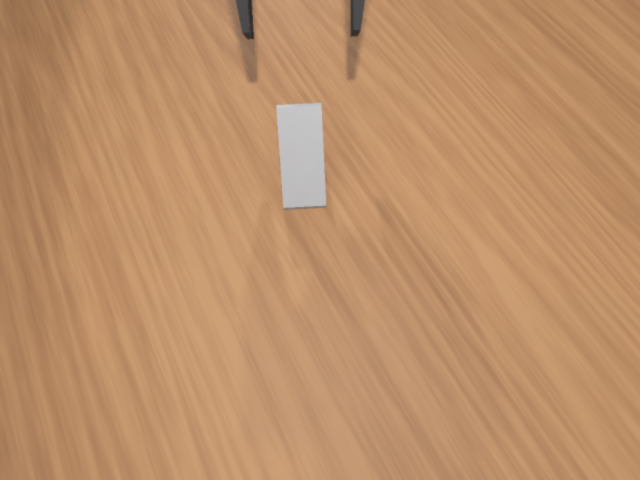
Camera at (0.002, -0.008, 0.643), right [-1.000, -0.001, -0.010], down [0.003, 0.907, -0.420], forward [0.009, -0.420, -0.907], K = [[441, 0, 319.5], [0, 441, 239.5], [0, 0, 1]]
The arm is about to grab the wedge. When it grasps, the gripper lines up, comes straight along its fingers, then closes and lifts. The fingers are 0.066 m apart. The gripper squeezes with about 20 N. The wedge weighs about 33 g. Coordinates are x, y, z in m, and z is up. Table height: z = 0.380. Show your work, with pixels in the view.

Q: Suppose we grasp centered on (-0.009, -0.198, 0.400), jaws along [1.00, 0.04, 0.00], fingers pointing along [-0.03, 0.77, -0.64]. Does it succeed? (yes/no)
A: Open fingertips: (290, 137) and (387, 134)
Their height above the table: 0.020 m
Way in: a finger hits the wedge at (288, 111).
Answer: no
